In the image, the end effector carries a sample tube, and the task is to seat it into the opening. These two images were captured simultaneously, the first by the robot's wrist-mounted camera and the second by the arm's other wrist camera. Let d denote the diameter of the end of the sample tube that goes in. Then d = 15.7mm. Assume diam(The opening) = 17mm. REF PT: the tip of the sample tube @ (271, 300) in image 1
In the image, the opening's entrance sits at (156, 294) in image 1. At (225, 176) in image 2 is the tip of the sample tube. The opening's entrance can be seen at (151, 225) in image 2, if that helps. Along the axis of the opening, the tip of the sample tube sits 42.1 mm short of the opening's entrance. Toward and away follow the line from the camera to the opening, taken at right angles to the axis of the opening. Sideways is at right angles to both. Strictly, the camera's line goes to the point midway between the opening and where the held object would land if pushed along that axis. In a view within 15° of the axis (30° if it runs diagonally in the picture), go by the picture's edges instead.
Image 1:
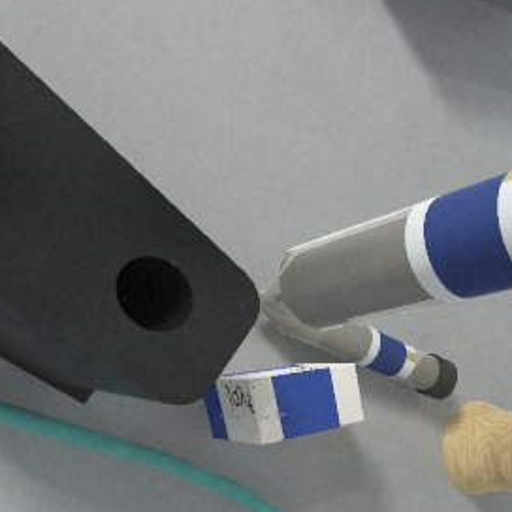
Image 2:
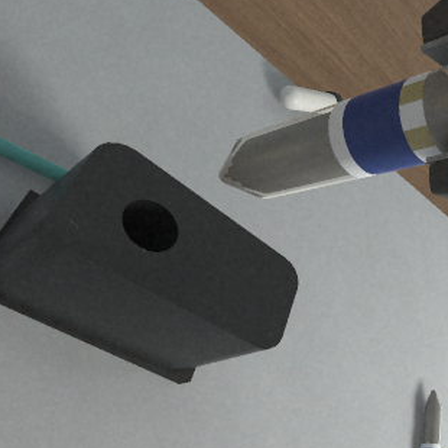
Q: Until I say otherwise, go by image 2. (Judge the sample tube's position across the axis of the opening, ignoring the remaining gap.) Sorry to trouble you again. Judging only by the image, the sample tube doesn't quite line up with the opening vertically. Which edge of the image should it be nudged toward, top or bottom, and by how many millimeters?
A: Bottom, 1.4 mm

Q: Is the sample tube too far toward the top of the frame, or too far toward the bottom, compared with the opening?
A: Too far toward the top

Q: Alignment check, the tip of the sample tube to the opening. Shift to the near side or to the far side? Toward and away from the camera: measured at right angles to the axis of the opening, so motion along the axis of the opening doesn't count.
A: far side

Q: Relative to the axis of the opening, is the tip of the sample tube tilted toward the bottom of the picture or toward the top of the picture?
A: up

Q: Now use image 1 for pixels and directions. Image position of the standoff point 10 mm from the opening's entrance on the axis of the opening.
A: (178, 295)

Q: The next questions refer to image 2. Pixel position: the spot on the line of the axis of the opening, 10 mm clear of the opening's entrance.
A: (168, 216)

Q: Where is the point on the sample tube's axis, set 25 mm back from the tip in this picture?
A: (289, 158)

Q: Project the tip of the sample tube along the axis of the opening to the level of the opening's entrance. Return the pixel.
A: (145, 223)

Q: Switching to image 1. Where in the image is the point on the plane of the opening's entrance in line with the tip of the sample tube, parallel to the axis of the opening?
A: (163, 298)

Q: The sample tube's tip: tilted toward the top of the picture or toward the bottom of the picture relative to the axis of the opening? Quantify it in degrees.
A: 10° down
